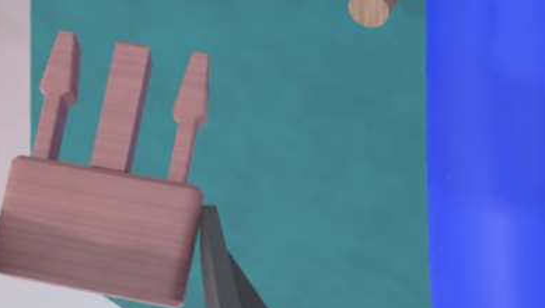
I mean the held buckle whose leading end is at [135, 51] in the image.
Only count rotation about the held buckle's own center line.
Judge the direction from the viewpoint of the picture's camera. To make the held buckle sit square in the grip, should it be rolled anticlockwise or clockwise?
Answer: clockwise

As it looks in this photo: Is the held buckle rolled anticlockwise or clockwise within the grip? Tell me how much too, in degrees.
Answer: anticlockwise, 5 deg

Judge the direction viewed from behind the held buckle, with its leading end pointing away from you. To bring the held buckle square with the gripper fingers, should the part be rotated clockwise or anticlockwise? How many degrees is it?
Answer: clockwise, 5 deg

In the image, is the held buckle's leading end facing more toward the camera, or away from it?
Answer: away
